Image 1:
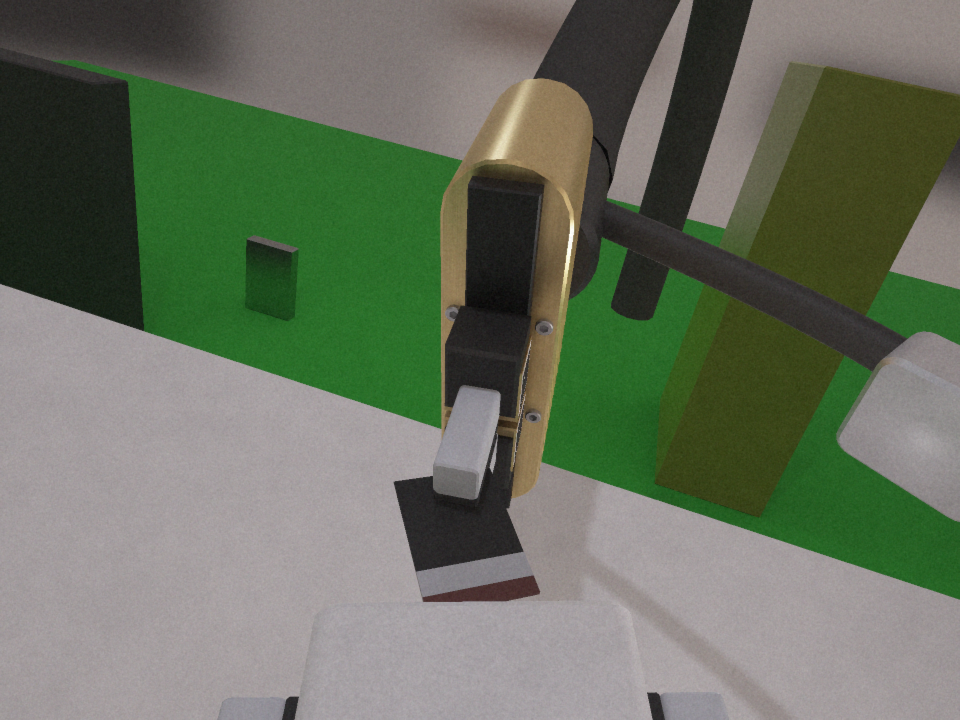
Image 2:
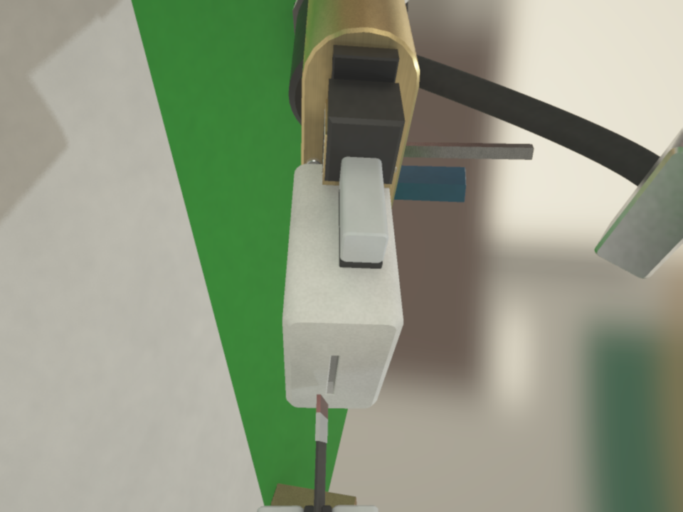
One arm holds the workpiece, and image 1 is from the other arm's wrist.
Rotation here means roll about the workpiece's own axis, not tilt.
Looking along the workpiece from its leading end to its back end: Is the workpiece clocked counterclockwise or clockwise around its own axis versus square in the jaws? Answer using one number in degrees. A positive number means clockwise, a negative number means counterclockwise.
+5
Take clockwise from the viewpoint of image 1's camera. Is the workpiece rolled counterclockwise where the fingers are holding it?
No
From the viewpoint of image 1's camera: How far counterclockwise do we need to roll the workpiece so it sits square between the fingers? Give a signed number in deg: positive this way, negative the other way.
+5
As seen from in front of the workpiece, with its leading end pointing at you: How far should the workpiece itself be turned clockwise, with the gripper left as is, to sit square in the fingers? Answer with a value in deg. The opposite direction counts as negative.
-5
